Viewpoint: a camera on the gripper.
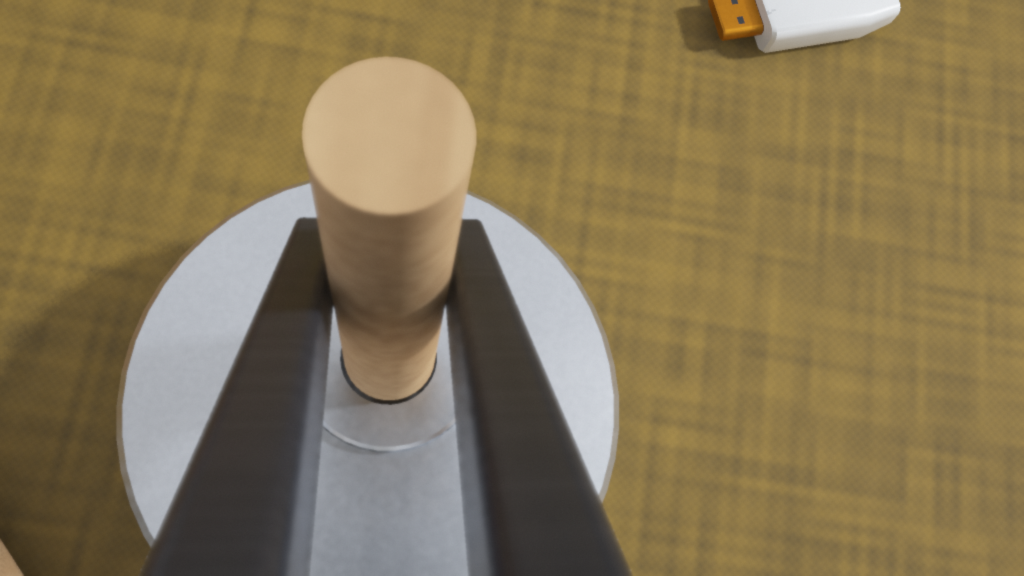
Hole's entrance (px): (388, 357)
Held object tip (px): (389, 355)
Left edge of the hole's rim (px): (340, 355)
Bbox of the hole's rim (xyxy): [340, 310, 437, 404]
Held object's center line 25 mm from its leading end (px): (389, 294)
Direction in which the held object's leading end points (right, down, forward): [-0.11, 0.30, 0.95]
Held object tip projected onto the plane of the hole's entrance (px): (389, 355)
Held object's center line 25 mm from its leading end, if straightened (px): (389, 294)
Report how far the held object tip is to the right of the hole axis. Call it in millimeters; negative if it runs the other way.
0.1
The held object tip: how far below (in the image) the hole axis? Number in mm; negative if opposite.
-0.2
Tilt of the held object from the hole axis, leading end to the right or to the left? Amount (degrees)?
0°
